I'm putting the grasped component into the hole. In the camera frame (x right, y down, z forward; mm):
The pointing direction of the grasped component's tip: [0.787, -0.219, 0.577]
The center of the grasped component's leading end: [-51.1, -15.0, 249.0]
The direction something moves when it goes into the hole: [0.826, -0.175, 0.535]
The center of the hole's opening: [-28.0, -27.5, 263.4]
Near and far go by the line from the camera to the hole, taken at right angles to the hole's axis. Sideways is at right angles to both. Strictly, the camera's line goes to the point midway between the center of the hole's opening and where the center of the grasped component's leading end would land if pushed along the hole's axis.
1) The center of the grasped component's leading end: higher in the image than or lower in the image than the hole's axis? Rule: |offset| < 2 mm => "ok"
lower

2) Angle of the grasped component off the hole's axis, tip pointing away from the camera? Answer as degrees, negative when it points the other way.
+3

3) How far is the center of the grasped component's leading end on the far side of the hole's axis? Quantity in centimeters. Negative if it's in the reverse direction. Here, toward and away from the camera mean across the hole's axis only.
0.0

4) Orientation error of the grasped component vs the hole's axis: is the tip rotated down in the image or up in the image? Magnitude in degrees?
up, 3°
